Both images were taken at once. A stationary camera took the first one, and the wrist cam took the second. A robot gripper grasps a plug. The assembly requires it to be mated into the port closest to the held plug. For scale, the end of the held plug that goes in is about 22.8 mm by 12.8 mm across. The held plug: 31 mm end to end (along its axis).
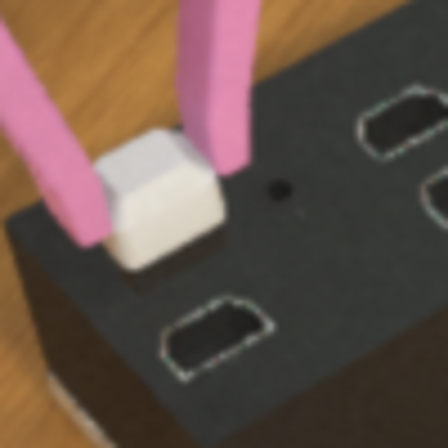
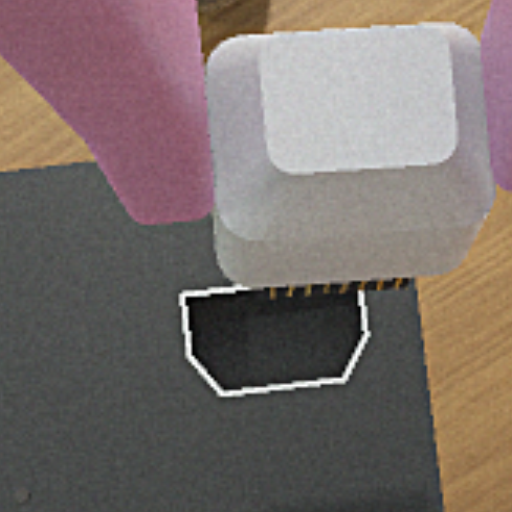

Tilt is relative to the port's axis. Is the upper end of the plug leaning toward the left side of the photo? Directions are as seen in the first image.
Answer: Yes
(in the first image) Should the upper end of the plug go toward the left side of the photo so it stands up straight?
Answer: No
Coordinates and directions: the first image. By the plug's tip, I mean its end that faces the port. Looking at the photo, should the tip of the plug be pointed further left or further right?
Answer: It should be pointed further left.
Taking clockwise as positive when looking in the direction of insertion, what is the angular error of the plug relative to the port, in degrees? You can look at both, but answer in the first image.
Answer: 2°
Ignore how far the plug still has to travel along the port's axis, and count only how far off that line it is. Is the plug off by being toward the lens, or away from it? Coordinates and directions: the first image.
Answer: Toward the lens, 3 mm.
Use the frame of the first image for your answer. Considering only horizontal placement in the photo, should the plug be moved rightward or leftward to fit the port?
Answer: It should be moved rightward.
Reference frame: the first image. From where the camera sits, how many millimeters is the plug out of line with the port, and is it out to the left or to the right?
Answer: 5 mm, to the left
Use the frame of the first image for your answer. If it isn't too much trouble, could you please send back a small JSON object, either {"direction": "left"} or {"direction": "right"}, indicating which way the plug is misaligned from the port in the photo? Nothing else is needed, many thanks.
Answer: {"direction": "left"}
